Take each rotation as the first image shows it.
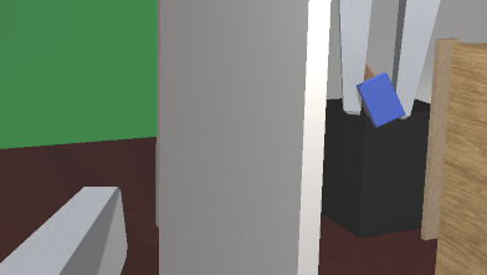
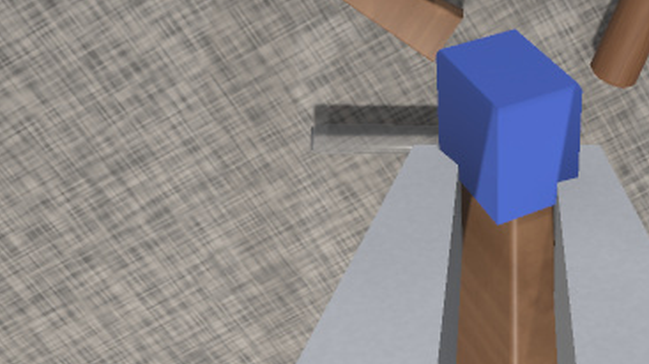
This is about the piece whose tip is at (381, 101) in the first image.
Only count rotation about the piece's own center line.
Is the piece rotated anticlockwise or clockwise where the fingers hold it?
anticlockwise
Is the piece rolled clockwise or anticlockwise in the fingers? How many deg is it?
anticlockwise, 29°
